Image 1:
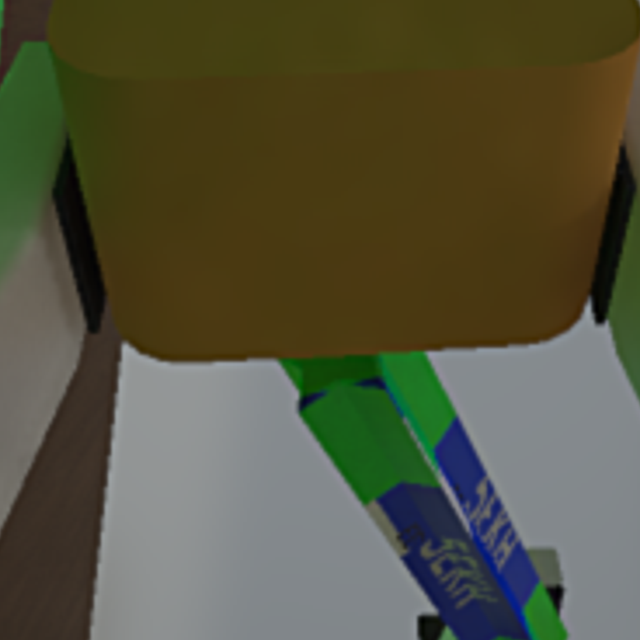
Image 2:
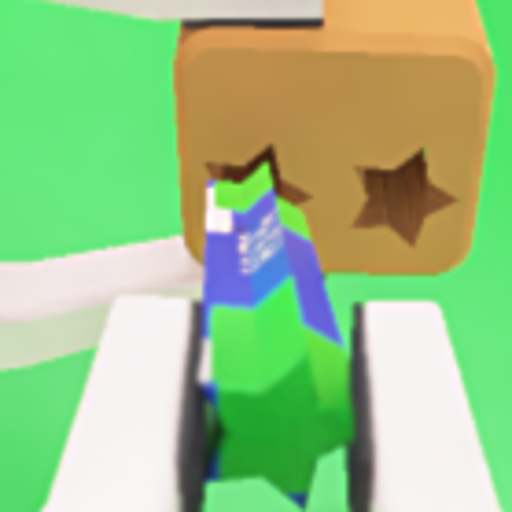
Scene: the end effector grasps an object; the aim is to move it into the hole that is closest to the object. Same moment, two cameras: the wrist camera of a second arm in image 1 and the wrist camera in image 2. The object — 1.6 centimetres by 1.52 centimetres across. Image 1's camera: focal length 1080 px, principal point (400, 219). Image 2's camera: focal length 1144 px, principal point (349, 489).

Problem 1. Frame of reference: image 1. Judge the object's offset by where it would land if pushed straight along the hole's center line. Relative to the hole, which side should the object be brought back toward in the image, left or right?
Left
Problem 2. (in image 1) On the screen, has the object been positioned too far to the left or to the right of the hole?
It has been positioned too far to the right.
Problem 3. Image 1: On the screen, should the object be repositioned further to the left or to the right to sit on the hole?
It should be repositioned further to the left.
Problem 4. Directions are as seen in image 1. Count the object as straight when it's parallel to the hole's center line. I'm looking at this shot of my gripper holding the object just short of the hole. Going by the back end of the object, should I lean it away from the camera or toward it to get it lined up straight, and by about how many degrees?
Toward the camera, 3°
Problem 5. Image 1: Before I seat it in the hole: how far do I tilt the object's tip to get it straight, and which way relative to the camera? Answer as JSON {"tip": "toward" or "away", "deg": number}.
{"tip": "away", "deg": 3}
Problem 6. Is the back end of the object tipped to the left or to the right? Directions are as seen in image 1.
right
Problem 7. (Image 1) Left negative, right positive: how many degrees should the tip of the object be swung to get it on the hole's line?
19°
